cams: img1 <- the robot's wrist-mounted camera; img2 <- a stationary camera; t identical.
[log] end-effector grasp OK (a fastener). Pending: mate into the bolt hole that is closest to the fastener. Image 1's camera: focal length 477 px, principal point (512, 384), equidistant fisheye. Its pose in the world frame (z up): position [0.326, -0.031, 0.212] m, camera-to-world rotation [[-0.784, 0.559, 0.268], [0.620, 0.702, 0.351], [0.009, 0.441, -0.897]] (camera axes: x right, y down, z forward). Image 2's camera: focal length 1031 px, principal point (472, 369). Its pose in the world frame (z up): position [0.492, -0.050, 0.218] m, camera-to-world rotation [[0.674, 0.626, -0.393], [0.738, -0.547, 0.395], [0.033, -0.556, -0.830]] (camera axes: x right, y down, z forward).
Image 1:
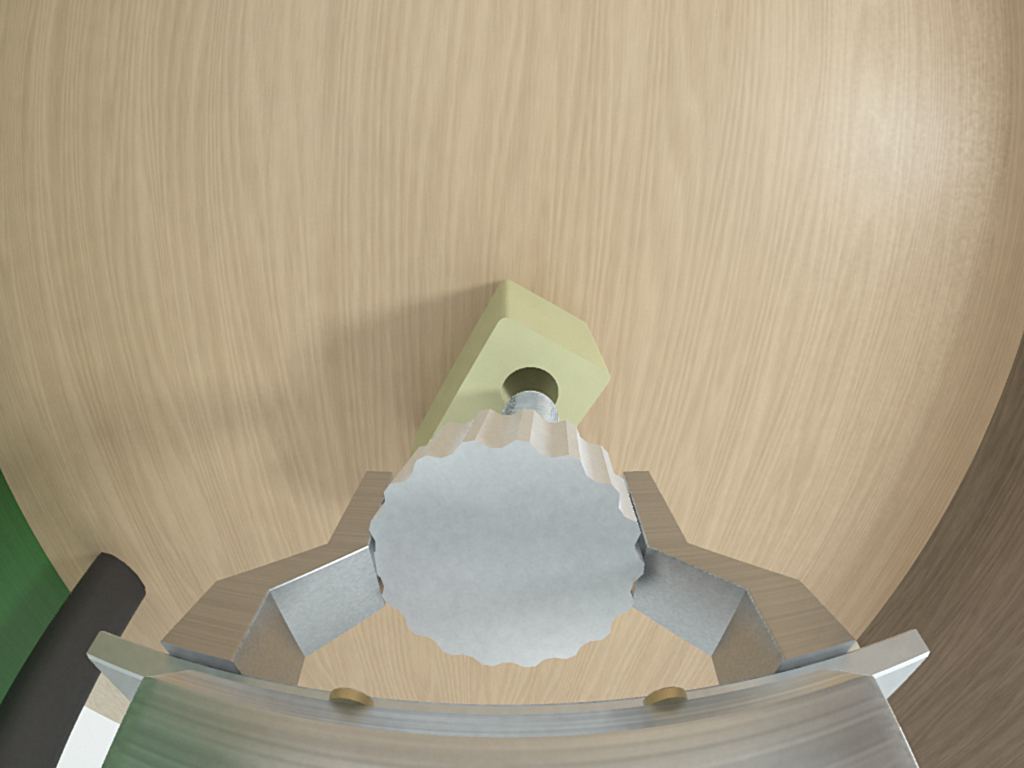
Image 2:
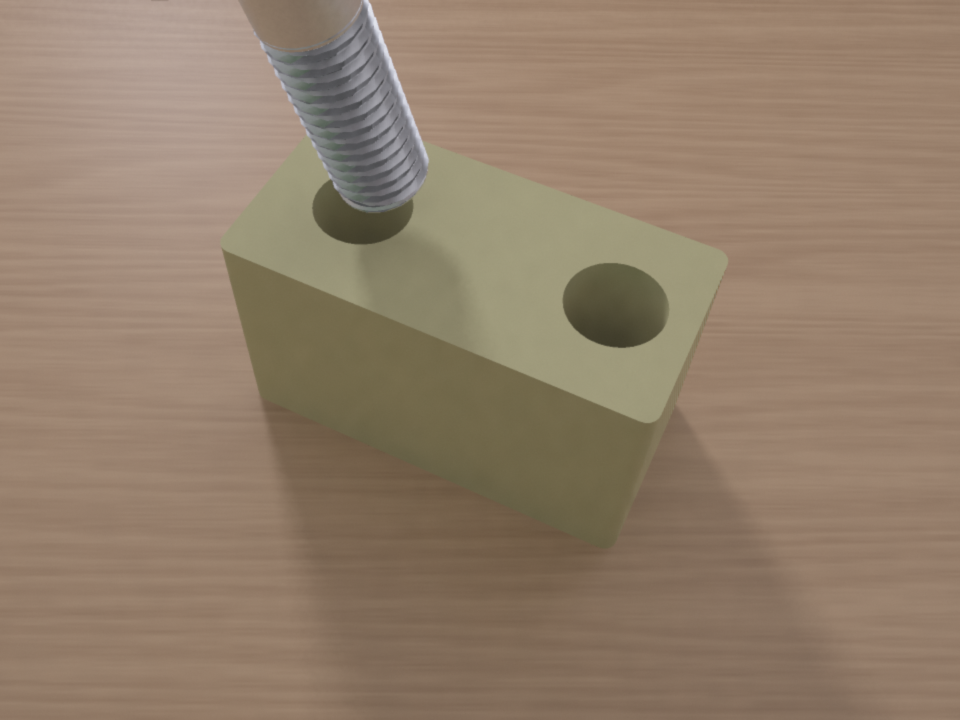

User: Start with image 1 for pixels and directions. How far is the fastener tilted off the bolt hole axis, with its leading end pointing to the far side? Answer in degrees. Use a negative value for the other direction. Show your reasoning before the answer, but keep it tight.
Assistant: Leading end at (530, 416)
50 mm back along its center line: (520, 470)
If it were straight, that would be at (538, 509)
The difference has a component of 36.4 px to the near side
At about 2.95 px/mm, that's 36.4 / 2.95 = 12.3 mm
Its tail end leans asin(12.3 / 50) = 14° that way, so its leading end points to the far side
Answer: 14
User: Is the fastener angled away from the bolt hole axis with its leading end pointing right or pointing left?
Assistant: Right
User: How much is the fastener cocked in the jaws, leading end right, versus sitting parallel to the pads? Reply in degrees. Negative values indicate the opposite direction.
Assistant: 5
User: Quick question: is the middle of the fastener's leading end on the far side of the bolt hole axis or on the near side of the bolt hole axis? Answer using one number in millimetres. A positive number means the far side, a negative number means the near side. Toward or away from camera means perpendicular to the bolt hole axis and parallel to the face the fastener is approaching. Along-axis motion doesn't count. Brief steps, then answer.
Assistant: Image 1: leading end at (530, 416), bolt hole at (529, 393)
Image 2: leading end at (383, 175), bolt hole at (362, 206)
Let g be the gap along the axis, d the offset away from image 1's camera, and s the offset to the right in image 1
s ≈ -0.6 mm
In image 1 it looks 8.2 mm out along the axis: 0.46 g + 0.89 d = 8.2
In image 2 it looks 5.9 mm out along the axis: 0.68 g + 0.03 d + 0.73 s = 5.9
Solving: g = 9.1 mm, d = 4.5 mm
Answer: 4.5
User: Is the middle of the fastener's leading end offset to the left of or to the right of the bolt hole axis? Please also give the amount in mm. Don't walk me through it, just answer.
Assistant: Left, 0.6 mm
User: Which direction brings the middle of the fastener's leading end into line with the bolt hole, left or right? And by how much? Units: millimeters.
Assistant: Right, 0.6 mm
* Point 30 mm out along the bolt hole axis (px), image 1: (533, 437)
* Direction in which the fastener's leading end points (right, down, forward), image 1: [0.09, -0.21, 0.97]
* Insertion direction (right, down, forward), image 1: [-0.01, -0.44, 0.90]
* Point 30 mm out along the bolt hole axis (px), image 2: (354, 95)
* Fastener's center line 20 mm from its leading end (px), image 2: (353, 109)
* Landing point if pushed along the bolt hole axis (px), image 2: (384, 205)
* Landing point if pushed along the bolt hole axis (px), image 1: (529, 404)
